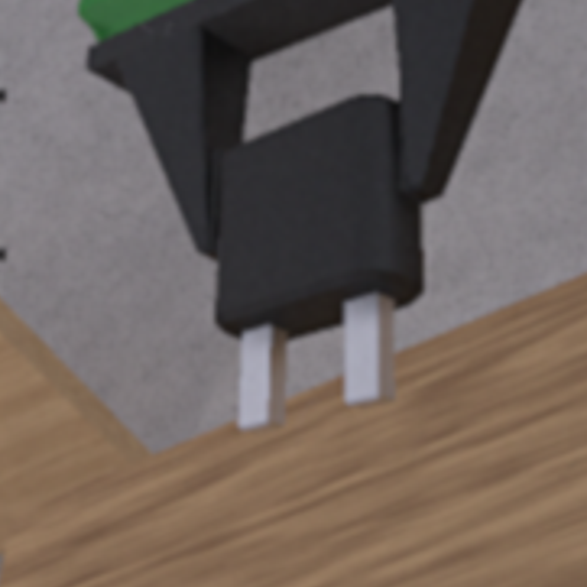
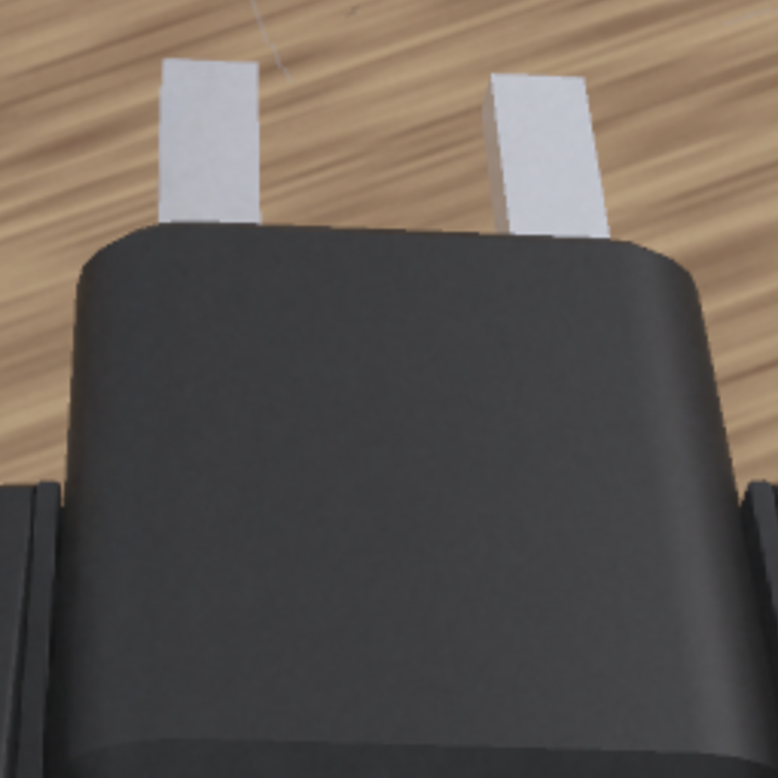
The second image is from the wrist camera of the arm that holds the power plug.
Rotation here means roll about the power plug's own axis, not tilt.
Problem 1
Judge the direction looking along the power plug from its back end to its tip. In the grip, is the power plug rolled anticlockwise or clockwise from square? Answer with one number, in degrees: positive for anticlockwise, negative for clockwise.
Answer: -4.2
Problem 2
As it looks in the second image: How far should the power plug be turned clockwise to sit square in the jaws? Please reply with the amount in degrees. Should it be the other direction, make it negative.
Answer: -4.2
